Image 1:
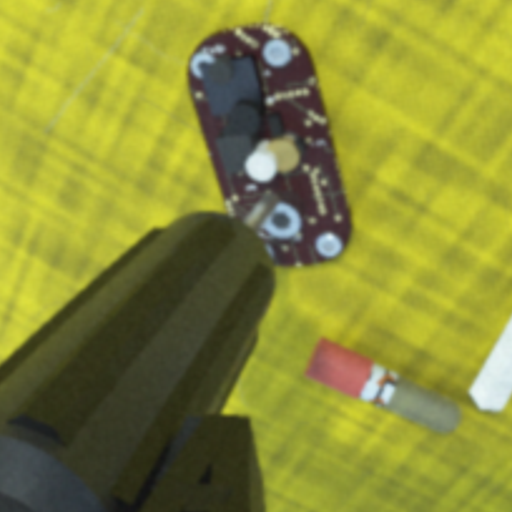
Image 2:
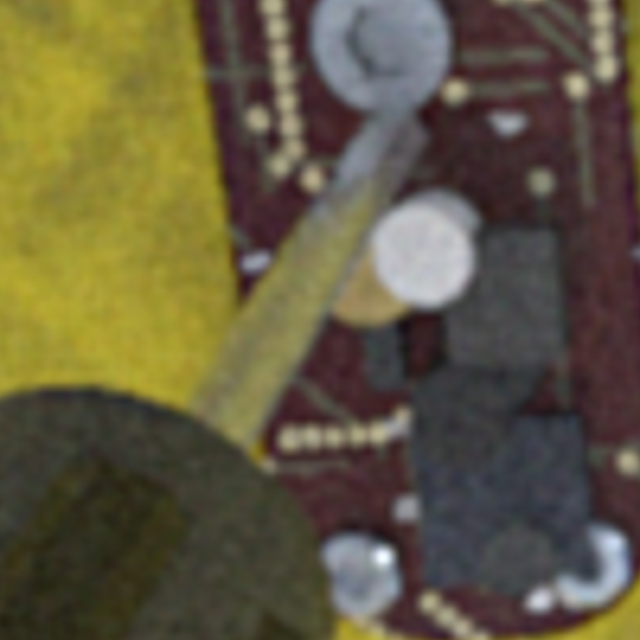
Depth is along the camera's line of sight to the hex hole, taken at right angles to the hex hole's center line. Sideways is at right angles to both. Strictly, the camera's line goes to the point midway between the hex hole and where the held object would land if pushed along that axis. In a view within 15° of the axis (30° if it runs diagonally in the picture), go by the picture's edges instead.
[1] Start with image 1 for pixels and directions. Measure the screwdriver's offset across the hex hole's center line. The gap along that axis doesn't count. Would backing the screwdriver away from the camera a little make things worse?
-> No
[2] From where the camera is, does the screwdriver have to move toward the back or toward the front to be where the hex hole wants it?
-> back
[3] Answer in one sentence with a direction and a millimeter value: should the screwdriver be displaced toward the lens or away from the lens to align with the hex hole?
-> It should be displaced 3.8 mm away from the lens.
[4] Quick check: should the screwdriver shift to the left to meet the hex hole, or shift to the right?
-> It should shift to the right.
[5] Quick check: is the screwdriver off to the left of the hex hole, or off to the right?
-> It's off to the left.
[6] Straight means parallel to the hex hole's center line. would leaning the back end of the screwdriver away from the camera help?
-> yes
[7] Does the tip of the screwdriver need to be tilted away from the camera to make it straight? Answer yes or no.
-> no
